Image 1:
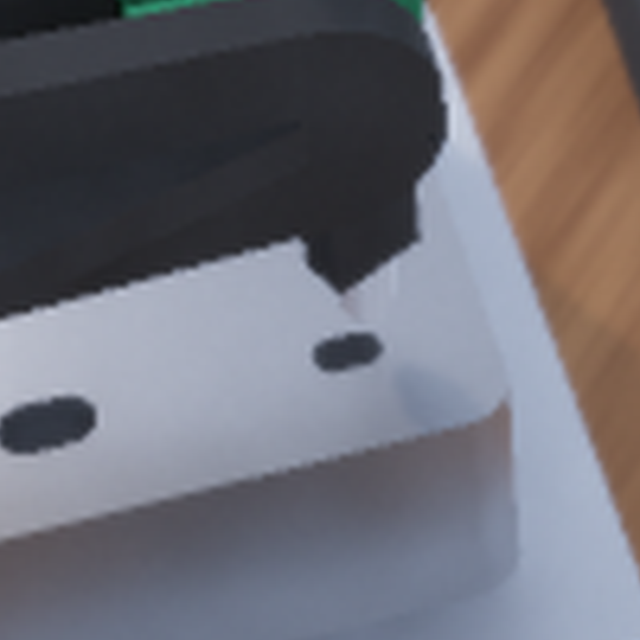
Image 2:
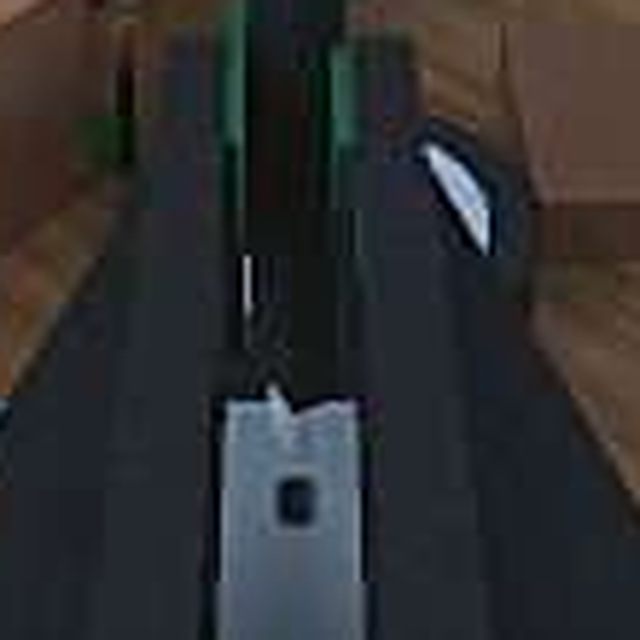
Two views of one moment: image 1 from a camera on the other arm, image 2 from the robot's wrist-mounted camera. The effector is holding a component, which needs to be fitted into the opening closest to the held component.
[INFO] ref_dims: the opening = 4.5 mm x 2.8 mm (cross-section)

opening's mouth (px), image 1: (347, 352)
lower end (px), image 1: (372, 319)
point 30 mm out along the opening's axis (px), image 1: (299, 8)
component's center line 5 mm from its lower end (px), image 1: (365, 267)
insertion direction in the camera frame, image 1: [0.02, 0.63, 0.78]
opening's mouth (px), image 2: (296, 500)
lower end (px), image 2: (293, 452)
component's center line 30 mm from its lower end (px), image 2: (293, 66)
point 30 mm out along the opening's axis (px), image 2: (297, 116)
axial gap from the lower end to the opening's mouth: 0.0023 m
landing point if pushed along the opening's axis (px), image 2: (293, 480)
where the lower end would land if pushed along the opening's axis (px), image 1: (375, 342)
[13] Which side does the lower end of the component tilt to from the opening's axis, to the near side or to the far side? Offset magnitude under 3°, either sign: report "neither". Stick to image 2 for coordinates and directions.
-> neither
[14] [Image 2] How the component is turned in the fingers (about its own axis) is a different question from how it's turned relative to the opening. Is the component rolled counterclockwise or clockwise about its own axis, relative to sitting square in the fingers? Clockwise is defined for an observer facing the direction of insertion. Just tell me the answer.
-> counterclockwise
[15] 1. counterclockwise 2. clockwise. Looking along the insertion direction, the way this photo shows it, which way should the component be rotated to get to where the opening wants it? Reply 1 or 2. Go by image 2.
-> 2
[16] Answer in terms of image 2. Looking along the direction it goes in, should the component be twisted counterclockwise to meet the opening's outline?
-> No.
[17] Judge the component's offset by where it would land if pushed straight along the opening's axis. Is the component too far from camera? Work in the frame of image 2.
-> Yes
